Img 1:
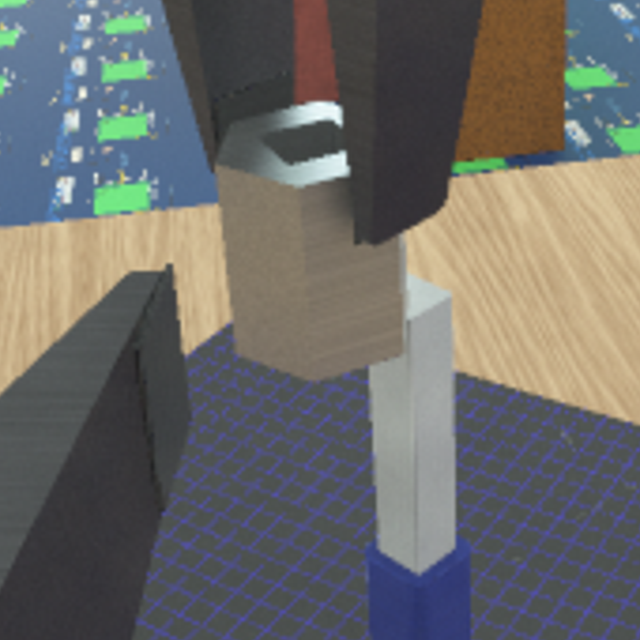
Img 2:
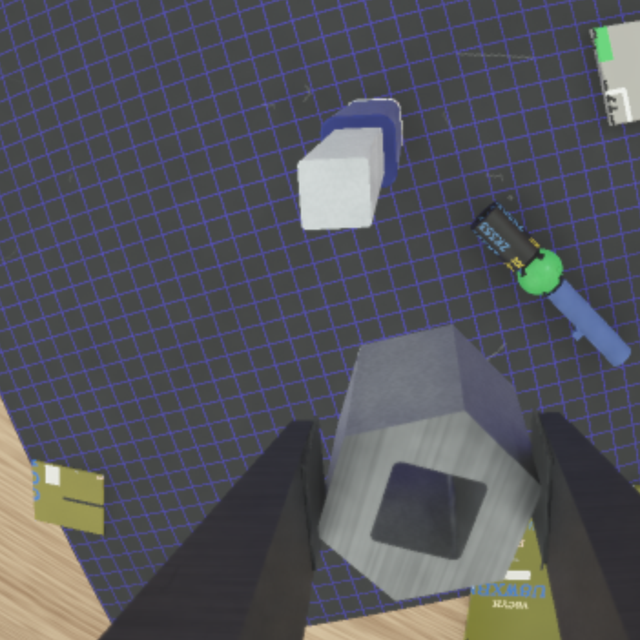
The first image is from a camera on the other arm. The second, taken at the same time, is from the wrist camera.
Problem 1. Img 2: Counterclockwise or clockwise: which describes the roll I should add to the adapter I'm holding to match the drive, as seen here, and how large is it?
Counterclockwise, 18°.
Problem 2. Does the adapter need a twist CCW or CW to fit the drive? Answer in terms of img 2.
It needs an 18° twist CCW.
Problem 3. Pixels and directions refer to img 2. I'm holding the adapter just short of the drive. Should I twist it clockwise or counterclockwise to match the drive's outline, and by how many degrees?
Counterclockwise, 18 degrees.
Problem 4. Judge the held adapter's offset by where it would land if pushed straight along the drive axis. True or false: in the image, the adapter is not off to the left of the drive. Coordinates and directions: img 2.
True
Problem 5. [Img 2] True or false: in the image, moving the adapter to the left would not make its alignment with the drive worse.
True
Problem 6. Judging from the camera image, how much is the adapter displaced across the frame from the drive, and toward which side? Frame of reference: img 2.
21 mm toward the right
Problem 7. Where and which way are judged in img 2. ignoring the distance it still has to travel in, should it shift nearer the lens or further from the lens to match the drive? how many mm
nearer the lens, 32 mm
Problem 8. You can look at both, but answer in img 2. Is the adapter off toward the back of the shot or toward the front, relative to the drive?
Toward the back
